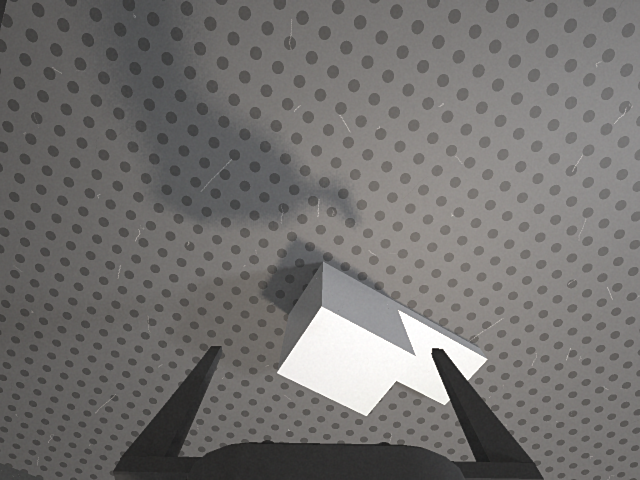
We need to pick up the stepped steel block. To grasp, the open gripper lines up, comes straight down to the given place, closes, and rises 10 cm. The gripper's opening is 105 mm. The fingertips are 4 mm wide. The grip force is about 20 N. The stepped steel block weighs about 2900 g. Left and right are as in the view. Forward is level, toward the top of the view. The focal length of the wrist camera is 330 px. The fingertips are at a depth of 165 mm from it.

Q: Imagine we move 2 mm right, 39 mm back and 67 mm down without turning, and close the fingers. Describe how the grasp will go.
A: A finger hits the stepped steel block on the way in.

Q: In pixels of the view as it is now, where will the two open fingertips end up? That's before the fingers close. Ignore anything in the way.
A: [257, 334] and [401, 336]

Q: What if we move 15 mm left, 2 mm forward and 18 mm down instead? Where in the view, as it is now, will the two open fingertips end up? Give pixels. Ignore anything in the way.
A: [204, 324] and [395, 326]

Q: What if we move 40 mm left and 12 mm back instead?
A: [146, 368] and [349, 370]

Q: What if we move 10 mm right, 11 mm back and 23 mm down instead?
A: [253, 339] and [435, 340]

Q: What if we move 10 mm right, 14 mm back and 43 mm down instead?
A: [260, 324] and [425, 326]

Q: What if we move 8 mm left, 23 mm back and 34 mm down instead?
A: [229, 345] and [397, 346]

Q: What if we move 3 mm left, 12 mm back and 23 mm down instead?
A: [231, 339] and [412, 341]

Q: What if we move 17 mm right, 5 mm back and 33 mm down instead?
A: [268, 320] and [443, 321]
